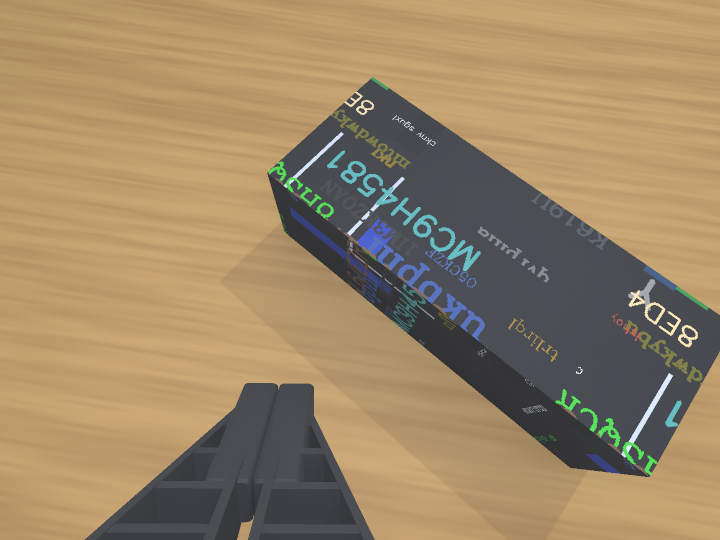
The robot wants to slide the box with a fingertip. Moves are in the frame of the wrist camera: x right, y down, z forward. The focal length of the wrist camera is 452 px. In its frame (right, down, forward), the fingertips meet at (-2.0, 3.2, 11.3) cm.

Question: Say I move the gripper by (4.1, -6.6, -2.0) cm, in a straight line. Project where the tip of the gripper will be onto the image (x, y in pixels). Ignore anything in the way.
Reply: (463, 106)

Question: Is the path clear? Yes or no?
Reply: Yes

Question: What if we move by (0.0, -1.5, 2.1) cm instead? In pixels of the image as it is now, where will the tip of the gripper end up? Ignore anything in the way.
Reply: (292, 327)

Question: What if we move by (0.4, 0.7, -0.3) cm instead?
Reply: (292, 429)

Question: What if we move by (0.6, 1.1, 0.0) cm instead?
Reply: (302, 443)

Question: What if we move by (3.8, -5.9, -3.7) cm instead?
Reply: (466, 110)

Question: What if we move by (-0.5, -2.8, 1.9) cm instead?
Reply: (273, 285)

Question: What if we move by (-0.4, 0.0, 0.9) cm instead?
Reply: (269, 389)
